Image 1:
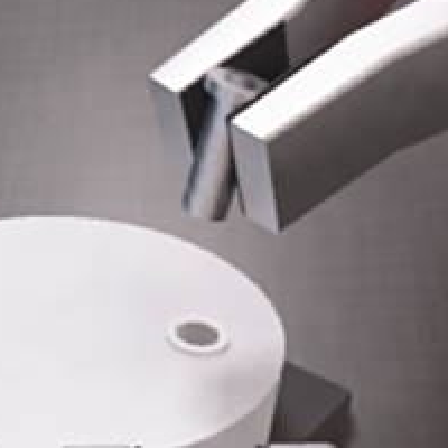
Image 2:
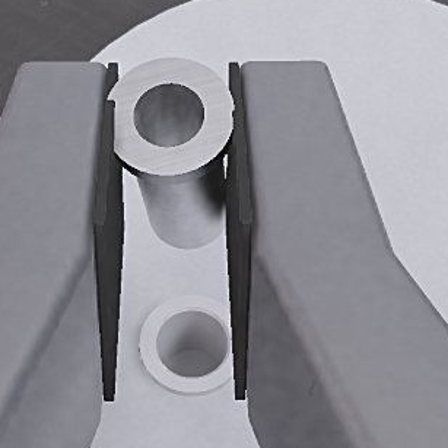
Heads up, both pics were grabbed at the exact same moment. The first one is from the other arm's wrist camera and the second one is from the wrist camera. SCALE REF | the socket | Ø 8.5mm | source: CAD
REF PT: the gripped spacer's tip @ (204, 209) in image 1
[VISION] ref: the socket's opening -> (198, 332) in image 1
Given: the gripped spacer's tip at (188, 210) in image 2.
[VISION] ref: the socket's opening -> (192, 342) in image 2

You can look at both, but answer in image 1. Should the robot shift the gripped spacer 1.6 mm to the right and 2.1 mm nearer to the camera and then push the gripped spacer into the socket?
Not yet. That move goes the wrong way. Swing the gripped spacer's back end 9.1 deg to the left and 2.8 deg nearer to the camera, pivoting on its tip. Shift the gripped spacer 1.6 mm to the right and 2.1 mm further from the camera. Then guide it straight in.
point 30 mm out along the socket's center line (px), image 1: (217, 183)
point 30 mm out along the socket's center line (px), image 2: (192, 214)
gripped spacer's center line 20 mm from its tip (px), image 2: (170, 124)
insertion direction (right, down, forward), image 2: [-0.01, 0.57, 0.82]
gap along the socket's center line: 26.1 mm
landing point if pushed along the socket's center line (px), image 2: (188, 321)
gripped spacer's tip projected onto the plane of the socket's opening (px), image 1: (188, 338)
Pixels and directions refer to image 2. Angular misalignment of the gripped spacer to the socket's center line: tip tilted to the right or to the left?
right
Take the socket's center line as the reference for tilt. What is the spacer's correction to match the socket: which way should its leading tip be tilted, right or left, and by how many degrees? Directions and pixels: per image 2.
Left, 4.4 degrees
